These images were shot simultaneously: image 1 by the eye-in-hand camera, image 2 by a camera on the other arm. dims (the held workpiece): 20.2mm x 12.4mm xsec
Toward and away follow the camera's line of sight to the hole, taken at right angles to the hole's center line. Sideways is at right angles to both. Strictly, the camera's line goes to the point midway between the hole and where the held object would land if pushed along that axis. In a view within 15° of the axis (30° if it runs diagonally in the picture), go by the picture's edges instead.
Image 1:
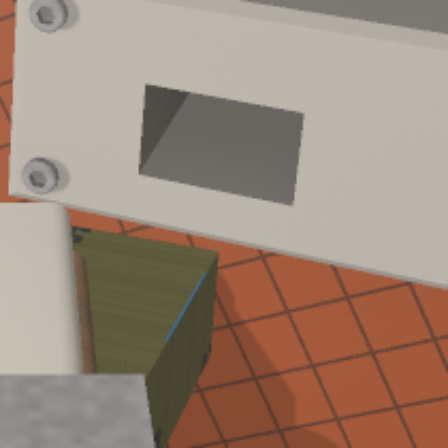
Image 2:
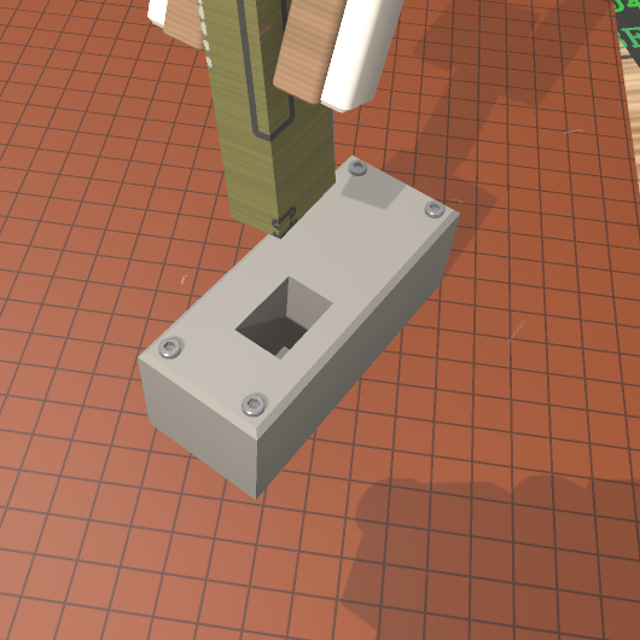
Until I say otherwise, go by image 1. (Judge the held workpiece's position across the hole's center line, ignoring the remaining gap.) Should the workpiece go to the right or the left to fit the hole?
It should go to the right.

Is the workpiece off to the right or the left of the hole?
It's off to the left.

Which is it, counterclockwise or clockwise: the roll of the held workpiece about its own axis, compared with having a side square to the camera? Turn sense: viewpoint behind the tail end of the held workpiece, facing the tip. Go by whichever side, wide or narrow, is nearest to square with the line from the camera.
counterclockwise

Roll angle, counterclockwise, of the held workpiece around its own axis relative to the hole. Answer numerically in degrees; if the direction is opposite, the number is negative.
2

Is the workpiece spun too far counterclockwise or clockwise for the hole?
Counterclockwise

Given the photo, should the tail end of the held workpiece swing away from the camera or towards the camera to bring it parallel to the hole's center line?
away
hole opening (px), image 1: (218, 144)
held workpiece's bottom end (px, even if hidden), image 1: (127, 285)
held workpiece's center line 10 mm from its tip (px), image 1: (102, 320)
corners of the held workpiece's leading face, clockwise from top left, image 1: (49, 224), (214, 253), (206, 347), (44, 315)
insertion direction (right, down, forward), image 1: [0.35, -0.32, 0.88]
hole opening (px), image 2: (284, 316)
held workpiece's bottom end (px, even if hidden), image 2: (284, 202)
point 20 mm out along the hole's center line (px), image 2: (288, 263)
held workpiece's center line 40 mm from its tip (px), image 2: (267, 26)
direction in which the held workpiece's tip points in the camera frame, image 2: [0.07, 0.66, 0.75]
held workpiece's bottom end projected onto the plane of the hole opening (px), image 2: (278, 317)
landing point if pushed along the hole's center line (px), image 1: (209, 137)

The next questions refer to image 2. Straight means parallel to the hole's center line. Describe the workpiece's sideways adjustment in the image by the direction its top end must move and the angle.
Right, 7°

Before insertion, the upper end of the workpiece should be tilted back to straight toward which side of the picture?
Right
